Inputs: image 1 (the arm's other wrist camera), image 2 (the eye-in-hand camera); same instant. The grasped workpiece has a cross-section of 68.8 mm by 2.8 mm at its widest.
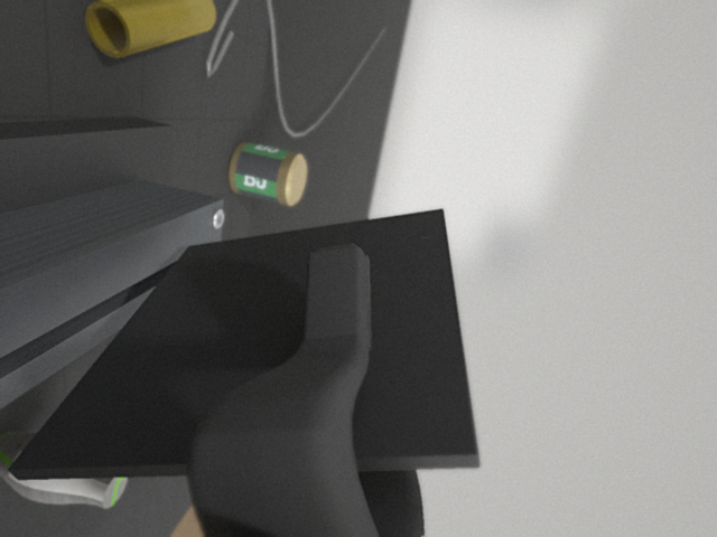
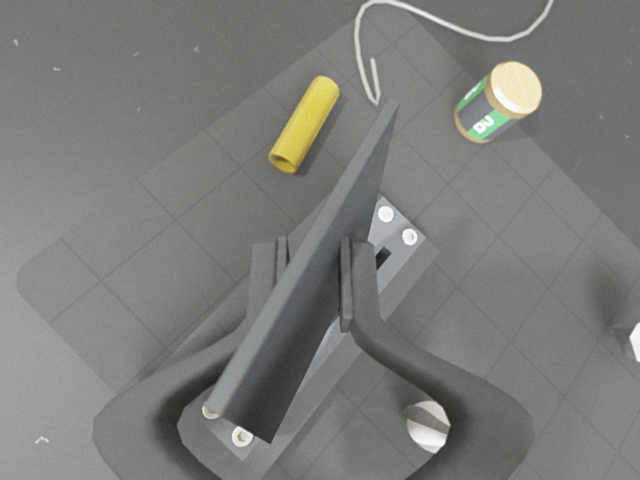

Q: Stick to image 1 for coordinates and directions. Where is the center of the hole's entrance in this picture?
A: (118, 300)

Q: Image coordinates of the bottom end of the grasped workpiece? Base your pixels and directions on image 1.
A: (126, 330)

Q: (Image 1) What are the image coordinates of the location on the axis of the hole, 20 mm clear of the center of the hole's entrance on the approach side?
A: (191, 321)

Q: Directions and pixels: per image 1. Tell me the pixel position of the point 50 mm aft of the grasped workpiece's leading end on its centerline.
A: (343, 306)

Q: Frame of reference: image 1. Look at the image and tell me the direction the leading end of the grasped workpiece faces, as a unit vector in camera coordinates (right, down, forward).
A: [-0.97, 0.12, 0.21]

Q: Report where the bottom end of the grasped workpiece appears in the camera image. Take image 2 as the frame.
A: (318, 338)

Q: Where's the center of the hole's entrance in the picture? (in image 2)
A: (330, 316)

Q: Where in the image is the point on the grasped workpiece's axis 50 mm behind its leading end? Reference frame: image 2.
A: (321, 273)

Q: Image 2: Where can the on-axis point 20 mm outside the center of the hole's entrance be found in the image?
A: (347, 314)

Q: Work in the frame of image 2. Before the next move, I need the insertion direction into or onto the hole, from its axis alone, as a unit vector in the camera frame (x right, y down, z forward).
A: [-0.23, 0.22, 0.95]

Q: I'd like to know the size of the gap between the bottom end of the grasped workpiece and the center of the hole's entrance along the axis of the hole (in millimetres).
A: 10.5 mm

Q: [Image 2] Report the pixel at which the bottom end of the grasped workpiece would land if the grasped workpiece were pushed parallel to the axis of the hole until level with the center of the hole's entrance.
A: (311, 337)

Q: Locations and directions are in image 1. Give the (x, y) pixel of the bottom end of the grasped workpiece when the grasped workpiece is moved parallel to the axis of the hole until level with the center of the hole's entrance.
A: (86, 317)

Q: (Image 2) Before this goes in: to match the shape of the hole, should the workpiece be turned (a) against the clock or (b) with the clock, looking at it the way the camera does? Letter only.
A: b

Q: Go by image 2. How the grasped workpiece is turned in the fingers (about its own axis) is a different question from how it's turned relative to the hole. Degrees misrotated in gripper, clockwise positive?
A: +27°

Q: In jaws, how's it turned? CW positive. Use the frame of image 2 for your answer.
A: +27°

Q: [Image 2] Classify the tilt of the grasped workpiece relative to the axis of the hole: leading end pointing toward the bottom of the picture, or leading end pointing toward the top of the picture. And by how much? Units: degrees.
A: Down, 17°

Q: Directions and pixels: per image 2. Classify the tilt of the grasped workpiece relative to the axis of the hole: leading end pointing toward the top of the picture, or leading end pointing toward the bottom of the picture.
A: Down

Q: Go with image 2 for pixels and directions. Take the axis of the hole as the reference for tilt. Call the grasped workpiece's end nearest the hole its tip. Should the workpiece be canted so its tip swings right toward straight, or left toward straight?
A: Left

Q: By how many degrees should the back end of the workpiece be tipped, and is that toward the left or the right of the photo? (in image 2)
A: 12°, toward the right.

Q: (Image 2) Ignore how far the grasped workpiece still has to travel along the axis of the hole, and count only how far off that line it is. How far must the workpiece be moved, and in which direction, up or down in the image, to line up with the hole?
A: 7.5 mm up

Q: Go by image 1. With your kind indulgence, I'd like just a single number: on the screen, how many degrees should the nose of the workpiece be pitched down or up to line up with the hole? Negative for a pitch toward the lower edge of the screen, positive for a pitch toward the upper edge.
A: +19°

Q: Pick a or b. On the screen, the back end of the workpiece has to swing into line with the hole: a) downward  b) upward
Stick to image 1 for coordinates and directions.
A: a
